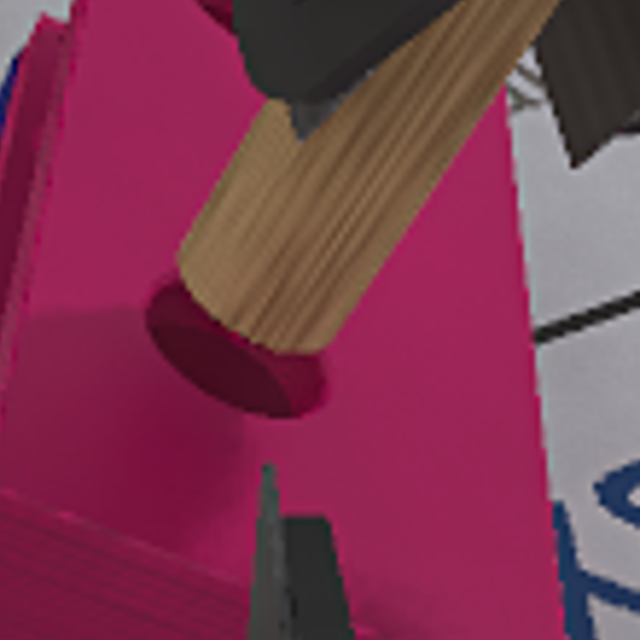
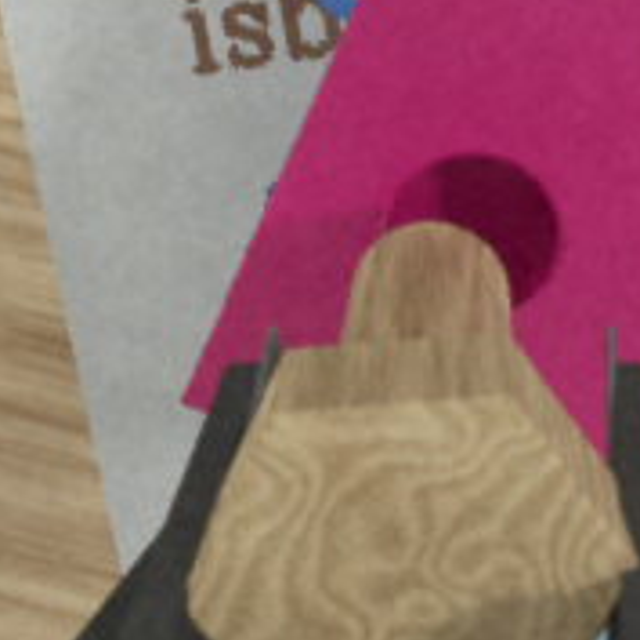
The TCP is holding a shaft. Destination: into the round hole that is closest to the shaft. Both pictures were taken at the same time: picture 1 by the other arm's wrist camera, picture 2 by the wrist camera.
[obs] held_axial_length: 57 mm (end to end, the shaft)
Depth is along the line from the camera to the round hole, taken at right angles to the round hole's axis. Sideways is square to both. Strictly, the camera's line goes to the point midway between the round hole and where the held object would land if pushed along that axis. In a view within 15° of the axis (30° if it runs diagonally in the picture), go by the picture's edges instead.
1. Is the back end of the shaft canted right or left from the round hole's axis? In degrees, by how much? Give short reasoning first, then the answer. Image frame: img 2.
Tip at (430, 294)
50 mm back along its center line: (413, 538)
If it were straight, that would be at (385, 558)
The difference has a component of 25.7 px right
At about 13.9 px/mm, that's 25.7 / 13.9 = 1.8 mm
Its back end leans asin(1.8 / 50) = 2° that way, so its tip points left
Answer: 2 deg right
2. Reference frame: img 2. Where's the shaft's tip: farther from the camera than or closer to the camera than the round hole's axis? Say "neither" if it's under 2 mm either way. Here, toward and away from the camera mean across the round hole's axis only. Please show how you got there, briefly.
Img 2: tip at (430, 294), round hole at (473, 240)
Img 1: tip at (253, 297), round hole at (239, 341)
Let g be the gap along the axis, d the offset away from img 2's camera, and s the offset to the right in img 2
s ≈ -3.5 mm
In img 2 it looks 5.9 mm out along the axis: 0.35 g + 0.94 d + 0.03 s = 5.9
In img 1 it looks 4.0 mm out along the axis: 0.83 g - 0.46 d + 0.31 s = 4.0
Solving: g = 8.0 mm, d = 3.4 mm
Answer: Farther
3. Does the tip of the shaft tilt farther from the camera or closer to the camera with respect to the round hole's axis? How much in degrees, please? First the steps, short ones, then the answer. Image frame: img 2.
Tip at (430, 294)
50 mm back along its center line: (413, 538)
If it were straight, that would be at (385, 558)
The difference has a component of 22.7 px closer to the camera
At about 11.89 px/mm, that's 22.7 / 11.89 = 1.9 mm
Its back end leans asin(1.9 / 50) = 2° that way, so its tip points farther from the camera
Answer: 2 deg farther
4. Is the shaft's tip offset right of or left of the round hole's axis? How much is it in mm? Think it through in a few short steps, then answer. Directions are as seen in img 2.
Tip at (430, 294), round hole at (473, 240)
Gap along the axis ≈ 8.0 mm
Pushed straight in, it lands at (435, 265)
Its miss has a component of 33.2 px left
Scale that way ≈ 9.36 px/mm
Offset = 33.2 / 9.36 = 3.5 mm
Answer: 3.5 mm left
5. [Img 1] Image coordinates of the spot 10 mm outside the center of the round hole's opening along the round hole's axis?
(288, 263)
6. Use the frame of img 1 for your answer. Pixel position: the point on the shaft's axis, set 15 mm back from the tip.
(335, 167)
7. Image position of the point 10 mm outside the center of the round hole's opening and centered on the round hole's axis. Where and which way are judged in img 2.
(468, 275)
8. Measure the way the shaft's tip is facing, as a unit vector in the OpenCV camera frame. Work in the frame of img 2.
[-0.08, -0.37, 0.93]
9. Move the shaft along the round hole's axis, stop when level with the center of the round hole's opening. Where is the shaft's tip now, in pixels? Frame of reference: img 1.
(214, 360)
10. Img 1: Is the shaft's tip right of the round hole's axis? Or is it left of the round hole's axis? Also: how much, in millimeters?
1.1 mm left
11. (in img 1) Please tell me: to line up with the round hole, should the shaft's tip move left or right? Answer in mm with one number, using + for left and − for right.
-1.1
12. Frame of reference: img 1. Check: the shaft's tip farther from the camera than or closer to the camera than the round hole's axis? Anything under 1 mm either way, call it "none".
Closer
